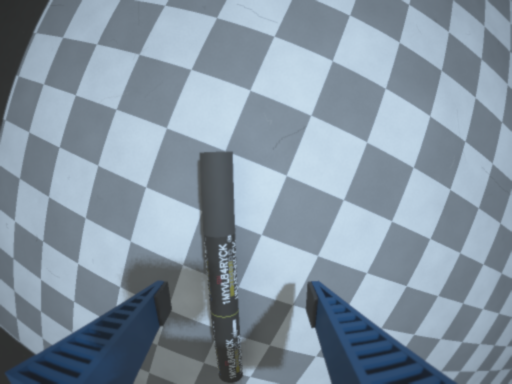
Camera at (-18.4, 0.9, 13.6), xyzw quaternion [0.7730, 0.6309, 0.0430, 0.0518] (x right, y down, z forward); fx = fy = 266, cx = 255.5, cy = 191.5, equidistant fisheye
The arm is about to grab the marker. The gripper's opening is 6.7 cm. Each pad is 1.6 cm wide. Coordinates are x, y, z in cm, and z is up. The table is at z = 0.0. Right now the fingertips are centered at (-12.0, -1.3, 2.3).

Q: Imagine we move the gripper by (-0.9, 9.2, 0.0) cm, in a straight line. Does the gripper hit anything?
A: No.

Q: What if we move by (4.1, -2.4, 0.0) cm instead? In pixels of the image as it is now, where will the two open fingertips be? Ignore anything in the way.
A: (157, 357) and (273, 362)

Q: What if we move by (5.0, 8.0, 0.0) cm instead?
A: (339, 343) and (436, 324)

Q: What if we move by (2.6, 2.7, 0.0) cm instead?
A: (235, 330) and (360, 322)

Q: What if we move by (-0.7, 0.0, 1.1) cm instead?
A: (159, 293) and (308, 294)

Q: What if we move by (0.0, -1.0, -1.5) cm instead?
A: (162, 284) and (283, 285)
